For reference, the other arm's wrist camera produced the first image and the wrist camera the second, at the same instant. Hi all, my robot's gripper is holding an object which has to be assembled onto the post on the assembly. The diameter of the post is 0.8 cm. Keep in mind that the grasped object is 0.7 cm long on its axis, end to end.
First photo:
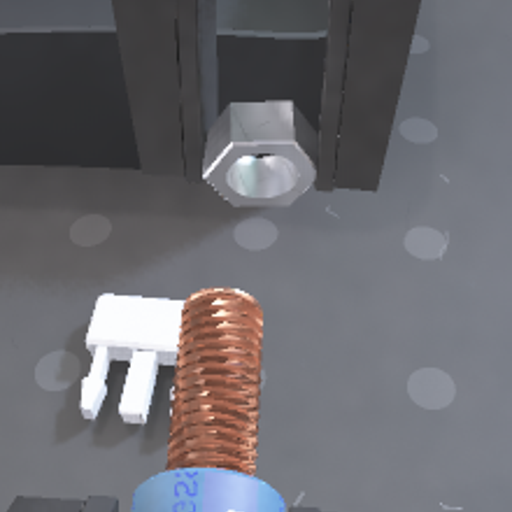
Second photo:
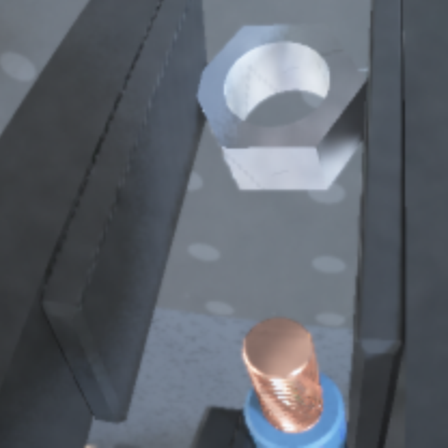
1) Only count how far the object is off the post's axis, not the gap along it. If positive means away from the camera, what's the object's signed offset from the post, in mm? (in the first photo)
+8.6 mm

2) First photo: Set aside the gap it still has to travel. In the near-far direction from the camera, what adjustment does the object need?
Move it nearer the camera.

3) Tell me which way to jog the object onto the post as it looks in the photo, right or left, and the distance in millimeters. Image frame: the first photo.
Left, 3.3 millimeters

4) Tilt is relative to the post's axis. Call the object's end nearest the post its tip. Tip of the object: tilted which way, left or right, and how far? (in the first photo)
5° to the right

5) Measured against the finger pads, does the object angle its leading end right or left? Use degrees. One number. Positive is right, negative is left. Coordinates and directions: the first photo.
8

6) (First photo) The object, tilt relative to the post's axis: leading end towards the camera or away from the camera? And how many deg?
away, 6°
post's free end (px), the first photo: x=222, y=310
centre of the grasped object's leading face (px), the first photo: x=262, y=176
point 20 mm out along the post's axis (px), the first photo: x=234, y=165
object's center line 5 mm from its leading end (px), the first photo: x=261, y=146
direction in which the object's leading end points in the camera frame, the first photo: [0.05, 0.94, -0.33]
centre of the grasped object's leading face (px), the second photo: x=290, y=129
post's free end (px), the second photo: x=277, y=346
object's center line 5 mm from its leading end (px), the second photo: x=280, y=95
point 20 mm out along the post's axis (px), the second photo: x=254, y=253
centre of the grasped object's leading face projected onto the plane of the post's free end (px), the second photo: x=310, y=280
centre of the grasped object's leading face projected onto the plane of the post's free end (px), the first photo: x=252, y=360
